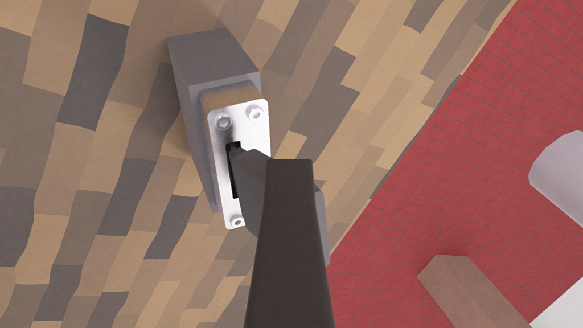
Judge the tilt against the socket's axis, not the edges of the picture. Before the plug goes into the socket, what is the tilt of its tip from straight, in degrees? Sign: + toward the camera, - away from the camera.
-11°

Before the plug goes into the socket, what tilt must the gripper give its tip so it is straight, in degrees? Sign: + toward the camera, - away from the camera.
+11°

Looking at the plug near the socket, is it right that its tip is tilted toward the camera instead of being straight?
No

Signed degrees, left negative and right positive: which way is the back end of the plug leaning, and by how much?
+16°

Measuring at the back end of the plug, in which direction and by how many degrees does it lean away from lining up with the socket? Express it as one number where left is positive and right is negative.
-16°

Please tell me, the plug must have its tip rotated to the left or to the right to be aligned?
To the right.
